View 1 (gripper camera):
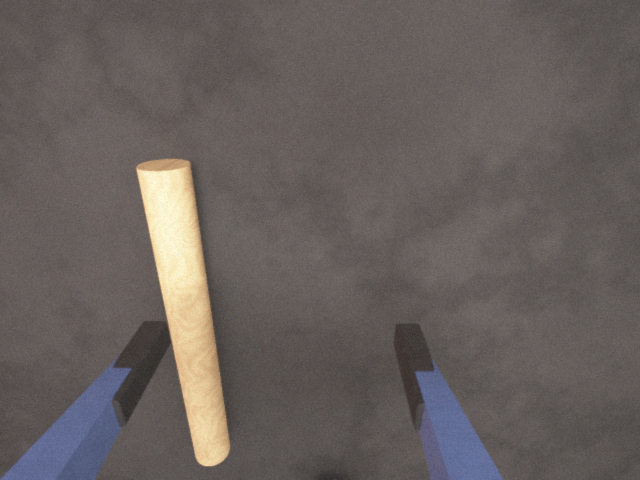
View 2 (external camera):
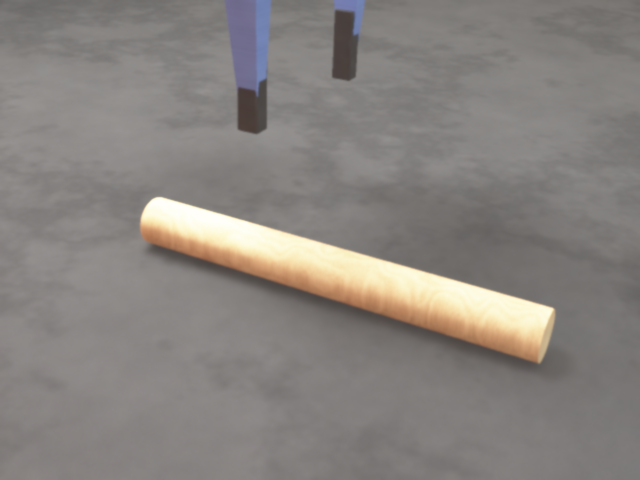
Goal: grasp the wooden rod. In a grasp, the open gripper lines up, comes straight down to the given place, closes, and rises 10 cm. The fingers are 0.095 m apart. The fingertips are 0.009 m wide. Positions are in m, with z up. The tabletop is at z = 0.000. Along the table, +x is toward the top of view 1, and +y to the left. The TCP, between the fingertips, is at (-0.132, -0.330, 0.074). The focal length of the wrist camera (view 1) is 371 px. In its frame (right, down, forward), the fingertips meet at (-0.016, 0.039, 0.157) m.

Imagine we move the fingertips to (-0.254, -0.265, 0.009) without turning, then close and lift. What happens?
It's held firmly, and lifts cleanly.
